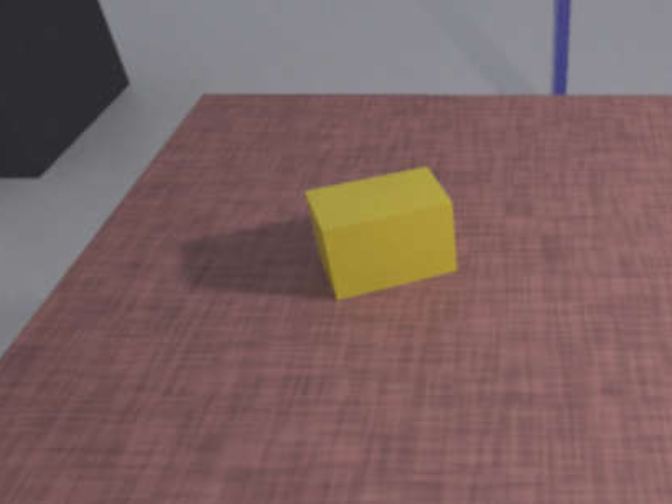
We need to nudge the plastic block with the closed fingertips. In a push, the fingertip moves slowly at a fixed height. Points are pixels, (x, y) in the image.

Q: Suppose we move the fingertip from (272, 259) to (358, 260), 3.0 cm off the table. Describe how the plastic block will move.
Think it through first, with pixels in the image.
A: In the image, it goes mostly right.
The center of mass is at (383, 232). Projected to the push's height, it's at (382, 225).
The push's line passes below the center of mass.
Pushing right, below the center of mass, turns it counterclockwise.
Answer: It slides, and turns counterclockwise by about 30° (seen from above).
